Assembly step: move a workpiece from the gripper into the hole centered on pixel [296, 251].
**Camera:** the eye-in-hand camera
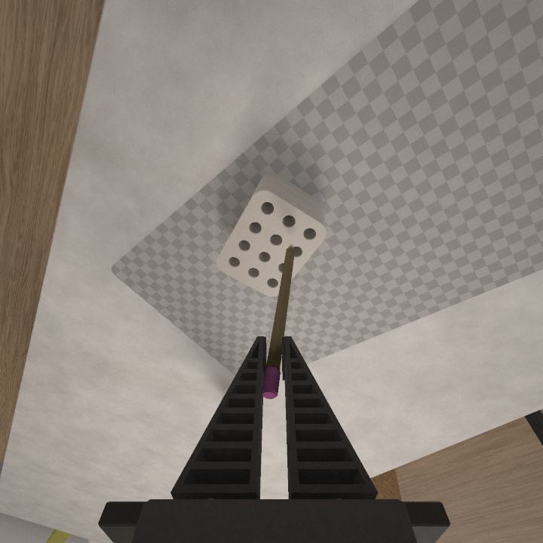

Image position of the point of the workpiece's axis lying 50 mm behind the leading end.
(286, 282)
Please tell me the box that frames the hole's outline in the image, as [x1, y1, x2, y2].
[290, 246, 302, 257]
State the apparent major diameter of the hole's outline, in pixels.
12 px
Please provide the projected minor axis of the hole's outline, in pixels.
10 px
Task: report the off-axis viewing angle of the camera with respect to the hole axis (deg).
30°
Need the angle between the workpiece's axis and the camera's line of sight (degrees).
31°
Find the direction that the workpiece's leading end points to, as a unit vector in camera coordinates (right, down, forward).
[0.12, -0.59, 0.80]
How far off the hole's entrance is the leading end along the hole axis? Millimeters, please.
7.8 mm
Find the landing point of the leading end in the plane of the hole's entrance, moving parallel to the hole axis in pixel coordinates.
(292, 239)
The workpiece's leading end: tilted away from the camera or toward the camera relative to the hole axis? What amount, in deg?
Toward, 3°
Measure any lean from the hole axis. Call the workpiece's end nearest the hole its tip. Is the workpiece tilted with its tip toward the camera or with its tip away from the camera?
It's tilted 3° with its tip toward the camera.
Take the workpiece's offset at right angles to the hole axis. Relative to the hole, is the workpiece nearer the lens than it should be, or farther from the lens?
Nearer
